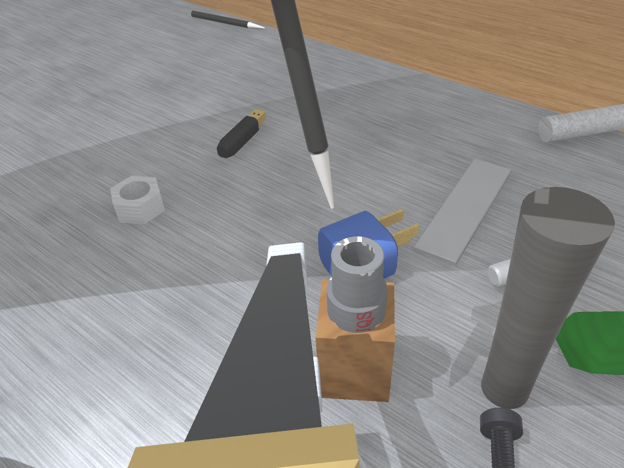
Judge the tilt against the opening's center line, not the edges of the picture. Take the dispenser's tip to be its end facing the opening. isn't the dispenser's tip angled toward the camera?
yes

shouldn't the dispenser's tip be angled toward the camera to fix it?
no

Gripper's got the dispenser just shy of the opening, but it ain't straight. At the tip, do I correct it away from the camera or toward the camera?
Away

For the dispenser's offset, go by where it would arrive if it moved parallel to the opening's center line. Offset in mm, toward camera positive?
14.6 mm

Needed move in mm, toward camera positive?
-14.6 mm

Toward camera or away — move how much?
14.6 mm away from the camera.

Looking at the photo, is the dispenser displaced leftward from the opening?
Yes

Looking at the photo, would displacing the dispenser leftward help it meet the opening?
No

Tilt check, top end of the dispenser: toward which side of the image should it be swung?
Right

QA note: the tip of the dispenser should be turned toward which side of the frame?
Left
